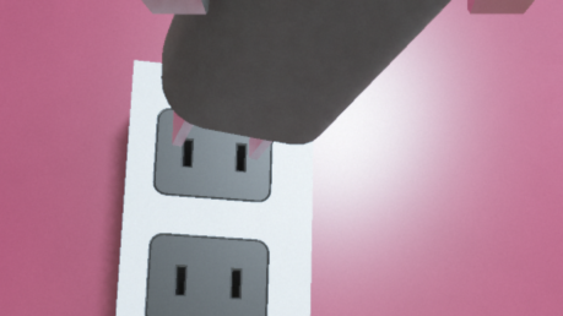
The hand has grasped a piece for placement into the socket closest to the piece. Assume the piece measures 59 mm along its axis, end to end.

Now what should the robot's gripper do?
Swing the piece's rear end 13 degrees left, pivoting on its tip. Move the piece 10 mm closer to the camera. Then slide it straight in.

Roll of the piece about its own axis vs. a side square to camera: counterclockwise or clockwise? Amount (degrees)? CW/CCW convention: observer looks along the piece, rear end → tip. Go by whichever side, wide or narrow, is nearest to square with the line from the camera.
Counterclockwise, 27 degrees

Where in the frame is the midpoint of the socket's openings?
[208, 282]

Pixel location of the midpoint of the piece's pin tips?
[215, 135]

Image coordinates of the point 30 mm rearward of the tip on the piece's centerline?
[275, 42]

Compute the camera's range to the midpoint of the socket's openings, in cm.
17.7 cm

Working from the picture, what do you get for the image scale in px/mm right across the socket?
4.4

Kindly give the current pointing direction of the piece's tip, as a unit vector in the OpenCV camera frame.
[-0.40, 0.15, 0.90]

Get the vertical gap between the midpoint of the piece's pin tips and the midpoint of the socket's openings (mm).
55 mm

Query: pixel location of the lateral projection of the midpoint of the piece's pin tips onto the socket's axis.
[212, 193]

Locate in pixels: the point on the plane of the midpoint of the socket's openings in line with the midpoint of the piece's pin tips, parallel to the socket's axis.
[210, 240]

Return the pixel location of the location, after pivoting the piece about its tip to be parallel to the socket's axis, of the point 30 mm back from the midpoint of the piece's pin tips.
[220, 27]
